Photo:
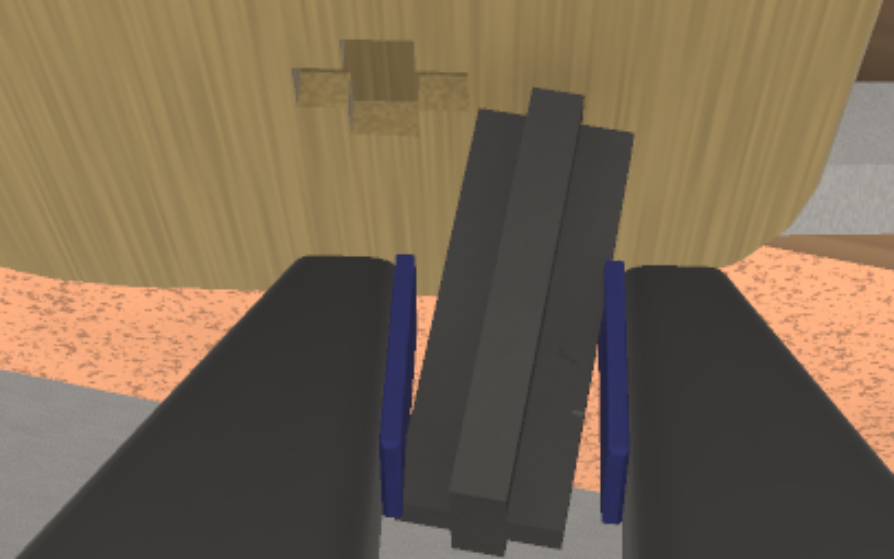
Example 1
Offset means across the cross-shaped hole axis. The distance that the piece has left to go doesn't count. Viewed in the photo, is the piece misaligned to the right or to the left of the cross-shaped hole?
Right
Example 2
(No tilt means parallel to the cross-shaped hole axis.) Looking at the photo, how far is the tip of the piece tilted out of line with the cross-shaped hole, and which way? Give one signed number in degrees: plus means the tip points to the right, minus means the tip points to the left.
9°
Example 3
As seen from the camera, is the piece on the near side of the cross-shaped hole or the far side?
near
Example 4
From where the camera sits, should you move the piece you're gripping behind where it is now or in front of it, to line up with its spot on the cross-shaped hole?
Behind
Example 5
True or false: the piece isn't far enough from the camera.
True
